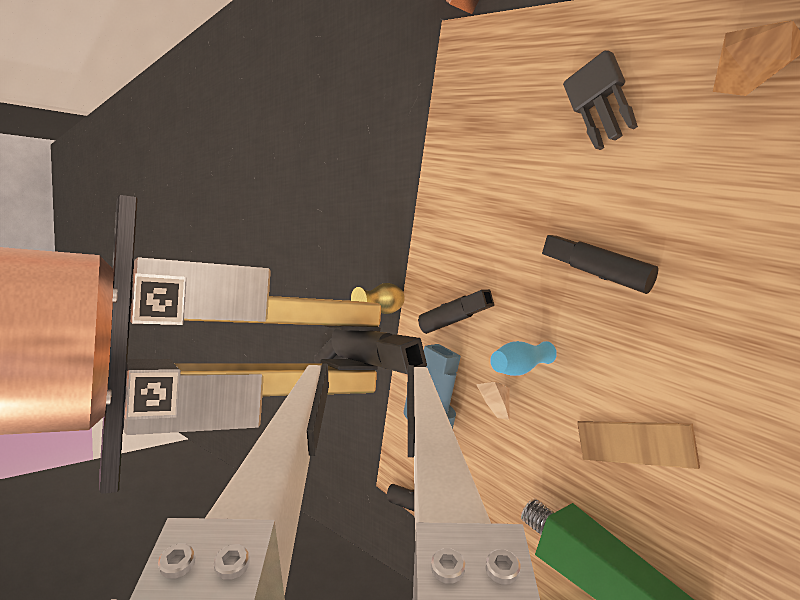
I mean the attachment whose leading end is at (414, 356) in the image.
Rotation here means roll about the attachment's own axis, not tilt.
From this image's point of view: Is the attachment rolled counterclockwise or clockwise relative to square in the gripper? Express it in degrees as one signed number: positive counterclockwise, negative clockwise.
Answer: 19

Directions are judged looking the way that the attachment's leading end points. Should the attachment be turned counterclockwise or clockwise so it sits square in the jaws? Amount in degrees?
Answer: 19° counterclockwise
